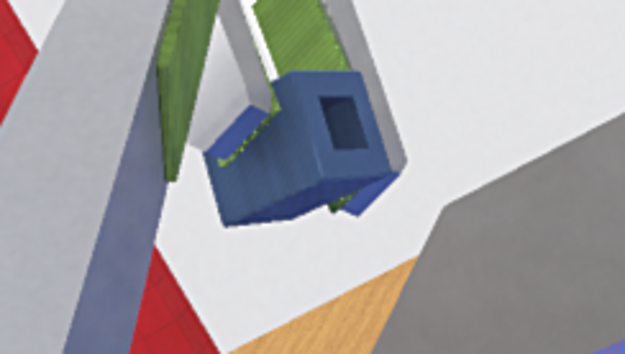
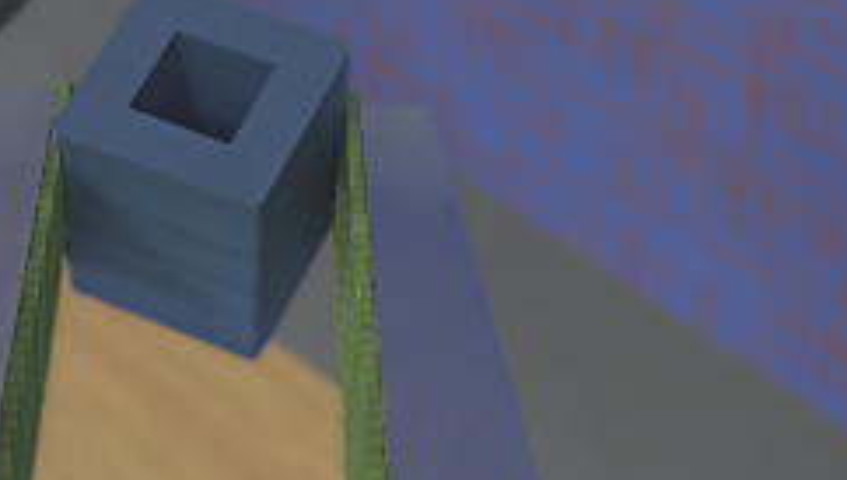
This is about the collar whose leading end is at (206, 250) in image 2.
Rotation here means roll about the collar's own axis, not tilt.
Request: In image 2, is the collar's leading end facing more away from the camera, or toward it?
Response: Away

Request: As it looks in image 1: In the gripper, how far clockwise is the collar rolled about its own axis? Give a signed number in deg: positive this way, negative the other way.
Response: -23.4
